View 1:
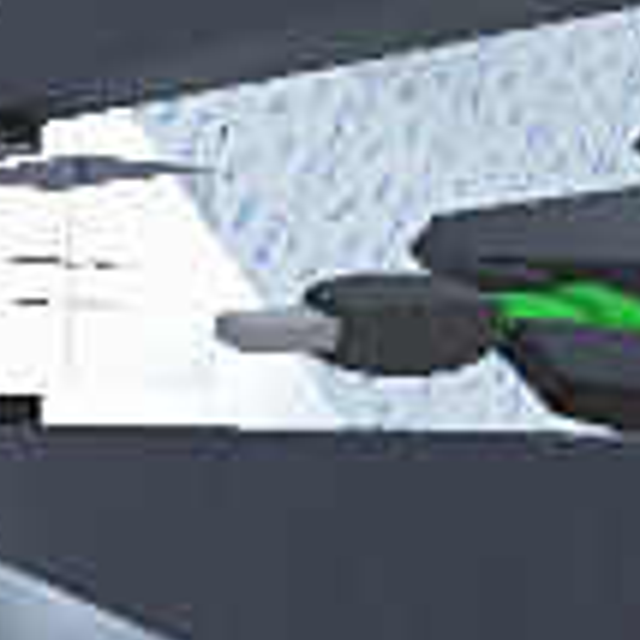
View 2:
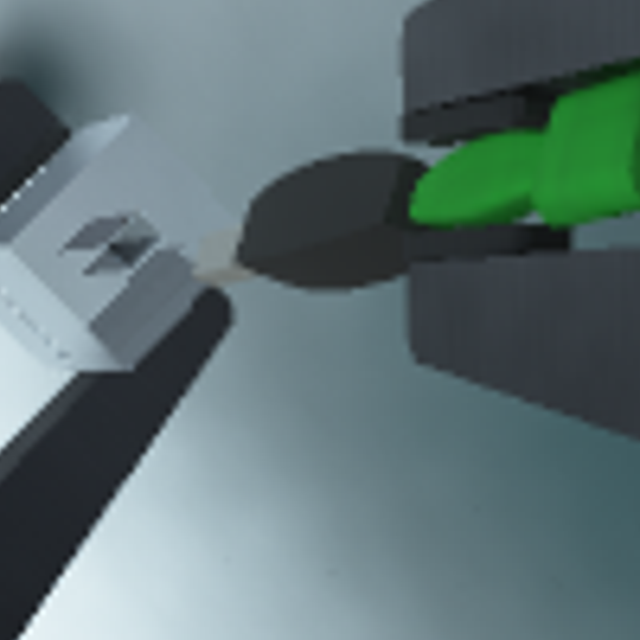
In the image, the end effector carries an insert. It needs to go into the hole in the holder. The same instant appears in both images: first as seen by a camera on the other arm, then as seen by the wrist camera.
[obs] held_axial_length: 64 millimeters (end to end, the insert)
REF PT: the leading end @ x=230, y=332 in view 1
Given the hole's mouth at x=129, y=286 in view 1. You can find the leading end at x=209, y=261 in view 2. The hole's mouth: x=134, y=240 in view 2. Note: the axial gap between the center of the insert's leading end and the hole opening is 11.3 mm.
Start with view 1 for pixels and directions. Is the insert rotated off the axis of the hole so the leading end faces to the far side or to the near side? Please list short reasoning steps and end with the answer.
Leading end at x=230, y=332
50 mm back along its center line: x=548, y=315
If it were straight, that would be at x=567, y=345
The difference has a component of 20.6 px to the far side
At about 9.28 px/mm, that's 20.6 / 9.28 = 2.2 mm
Its rear end leans asin(2.2 / 50) = 3° that way, so its leading end points to the near side
Answer: near side
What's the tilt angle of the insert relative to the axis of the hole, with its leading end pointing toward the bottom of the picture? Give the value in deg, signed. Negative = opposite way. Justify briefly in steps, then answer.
Leading end at x=230, y=332
50 mm back along its center line: x=548, y=315
If it were straight, that would be at x=567, y=345
The difference has a component of 29.3 px toward the top of the picture
At about 10.18 px/mm, that's 29.3 / 10.18 = 2.9 mm
Its rear end leans asin(2.9 / 50) = 3° that way, so its leading end points toward the bottom of the picture
Answer: 3
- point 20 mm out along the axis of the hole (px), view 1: x=298, y=297
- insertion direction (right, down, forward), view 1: [-0.77, 0.00, -0.64]
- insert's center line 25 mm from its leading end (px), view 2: x=345, y=223
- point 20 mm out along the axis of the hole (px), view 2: x=229, y=228
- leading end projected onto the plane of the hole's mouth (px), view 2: x=157, y=266
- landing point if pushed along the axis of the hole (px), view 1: x=130, y=329
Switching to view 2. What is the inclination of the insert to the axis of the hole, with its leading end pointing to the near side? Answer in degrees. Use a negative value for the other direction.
0
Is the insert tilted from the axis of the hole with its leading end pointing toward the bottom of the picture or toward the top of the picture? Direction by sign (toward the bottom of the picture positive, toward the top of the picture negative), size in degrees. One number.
4
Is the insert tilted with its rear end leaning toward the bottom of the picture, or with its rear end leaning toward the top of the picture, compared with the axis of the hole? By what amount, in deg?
4° up
